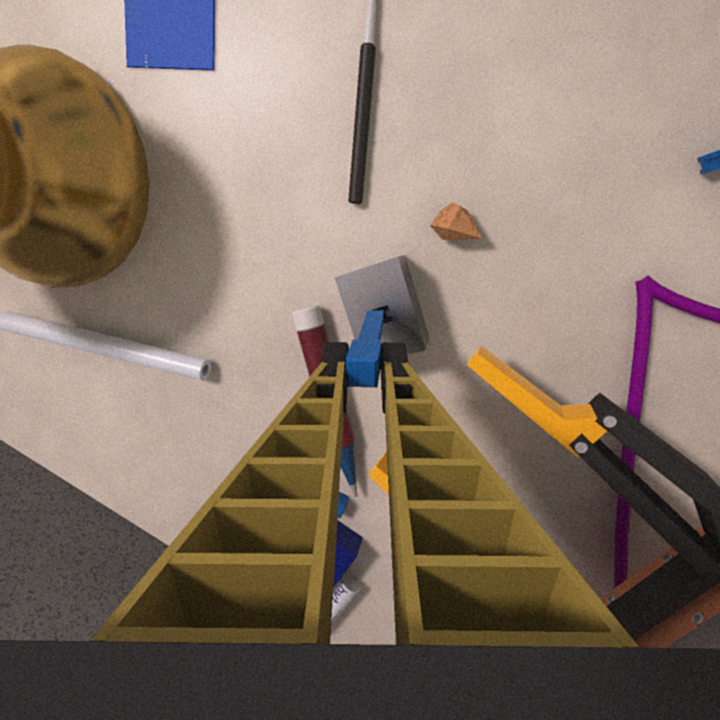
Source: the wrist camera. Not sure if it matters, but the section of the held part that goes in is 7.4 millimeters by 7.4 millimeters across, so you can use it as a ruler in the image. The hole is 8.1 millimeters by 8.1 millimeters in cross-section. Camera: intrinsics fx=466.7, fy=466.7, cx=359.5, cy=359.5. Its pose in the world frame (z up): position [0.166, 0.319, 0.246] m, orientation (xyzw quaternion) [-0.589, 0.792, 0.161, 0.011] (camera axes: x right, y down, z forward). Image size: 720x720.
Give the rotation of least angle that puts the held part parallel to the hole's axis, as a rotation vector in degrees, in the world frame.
[-4, 8, 0]

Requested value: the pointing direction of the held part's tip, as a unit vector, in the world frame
[0.14, 0.07, -0.99]

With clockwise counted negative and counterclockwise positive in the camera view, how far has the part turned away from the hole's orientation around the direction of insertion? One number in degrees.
-19°

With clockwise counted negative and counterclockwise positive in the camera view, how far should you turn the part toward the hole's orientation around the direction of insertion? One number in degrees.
+19°

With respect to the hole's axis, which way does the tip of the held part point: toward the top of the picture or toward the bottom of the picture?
Up

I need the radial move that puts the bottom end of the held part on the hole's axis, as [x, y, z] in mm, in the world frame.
[-0.6, -1.9, 0.0]

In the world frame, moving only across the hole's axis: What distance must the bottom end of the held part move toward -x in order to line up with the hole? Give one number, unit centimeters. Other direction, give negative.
0.1

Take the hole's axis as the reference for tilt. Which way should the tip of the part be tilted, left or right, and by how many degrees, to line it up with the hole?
Right, 6 degrees
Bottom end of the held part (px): (375, 318)
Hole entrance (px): (382, 315)
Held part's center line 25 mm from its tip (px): (371, 334)
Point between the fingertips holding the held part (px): (364, 355)
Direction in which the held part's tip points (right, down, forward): [0.10, -0.35, 0.93]
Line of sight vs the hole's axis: 13°
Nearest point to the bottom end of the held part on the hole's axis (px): (379, 318)
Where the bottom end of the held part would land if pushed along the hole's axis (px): (378, 315)
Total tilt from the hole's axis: 9°
